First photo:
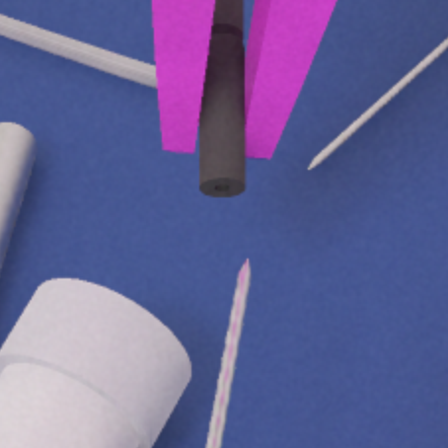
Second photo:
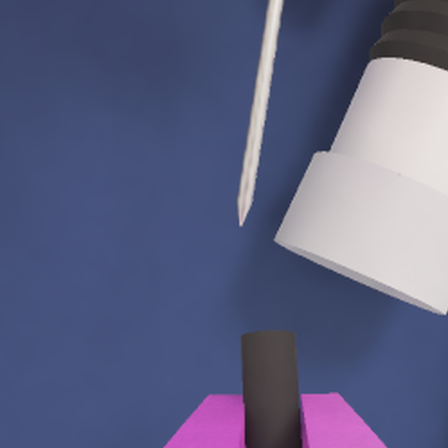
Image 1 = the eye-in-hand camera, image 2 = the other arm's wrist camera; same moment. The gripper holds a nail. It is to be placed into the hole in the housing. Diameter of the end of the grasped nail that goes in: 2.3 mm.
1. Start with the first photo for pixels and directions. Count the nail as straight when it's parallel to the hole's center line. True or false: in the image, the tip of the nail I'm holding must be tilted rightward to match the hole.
False
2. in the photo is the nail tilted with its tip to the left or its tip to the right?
right
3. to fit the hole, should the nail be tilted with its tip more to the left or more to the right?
left
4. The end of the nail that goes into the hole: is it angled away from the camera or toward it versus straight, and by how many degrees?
Away from the camera, 19°
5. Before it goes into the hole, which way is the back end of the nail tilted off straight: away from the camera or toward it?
The back end is tilted 19° toward the camera.
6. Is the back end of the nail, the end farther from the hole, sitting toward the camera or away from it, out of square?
Toward the camera
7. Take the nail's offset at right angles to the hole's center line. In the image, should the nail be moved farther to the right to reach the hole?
No
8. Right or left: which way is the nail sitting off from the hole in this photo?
right
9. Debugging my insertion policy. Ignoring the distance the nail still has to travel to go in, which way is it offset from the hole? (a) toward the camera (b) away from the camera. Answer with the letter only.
a
